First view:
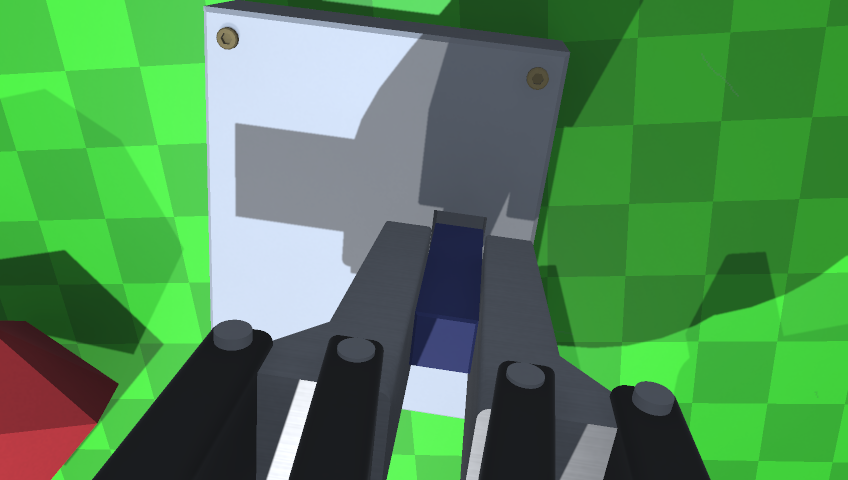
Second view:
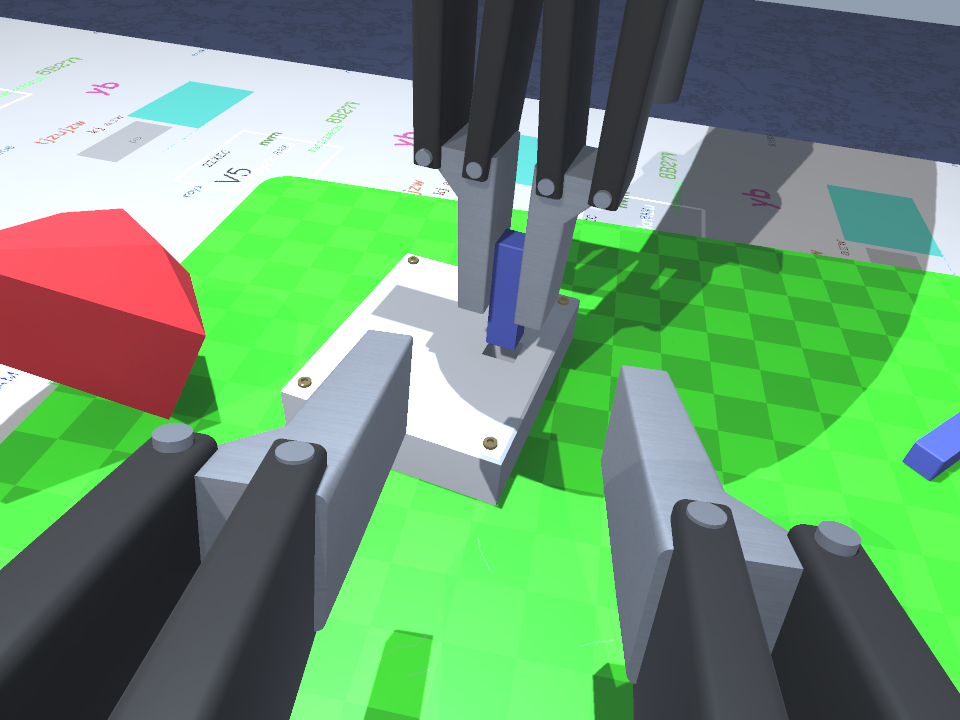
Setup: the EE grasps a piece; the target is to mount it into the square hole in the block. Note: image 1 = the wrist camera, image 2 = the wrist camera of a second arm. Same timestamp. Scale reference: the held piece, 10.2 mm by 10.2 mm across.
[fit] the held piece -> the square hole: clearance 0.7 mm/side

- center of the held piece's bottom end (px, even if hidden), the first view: (456, 247)
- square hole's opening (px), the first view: (457, 237)
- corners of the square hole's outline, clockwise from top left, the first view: (434, 209), (487, 217), (479, 265), (428, 257)
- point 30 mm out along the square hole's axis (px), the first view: (447, 303)
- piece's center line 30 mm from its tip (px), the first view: (446, 316)
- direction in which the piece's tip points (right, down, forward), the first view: [0.10, -0.39, 0.91]
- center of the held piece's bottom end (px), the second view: (504, 338)
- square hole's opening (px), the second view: (503, 348)
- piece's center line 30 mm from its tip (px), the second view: (513, 264)
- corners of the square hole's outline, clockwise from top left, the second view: (493, 334), (524, 343), (513, 363), (481, 354)
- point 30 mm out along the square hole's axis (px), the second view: (511, 276)
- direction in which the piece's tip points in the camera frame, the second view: [-0.07, 0.76, 0.65]
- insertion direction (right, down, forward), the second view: [-0.07, 0.76, 0.65]
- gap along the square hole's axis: 4.6 mm
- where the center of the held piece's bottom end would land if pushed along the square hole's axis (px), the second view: (503, 349)
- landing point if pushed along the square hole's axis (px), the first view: (457, 238)
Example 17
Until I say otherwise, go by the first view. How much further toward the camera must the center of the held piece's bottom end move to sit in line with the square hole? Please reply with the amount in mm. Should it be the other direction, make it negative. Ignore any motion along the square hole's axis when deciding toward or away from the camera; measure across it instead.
0.2
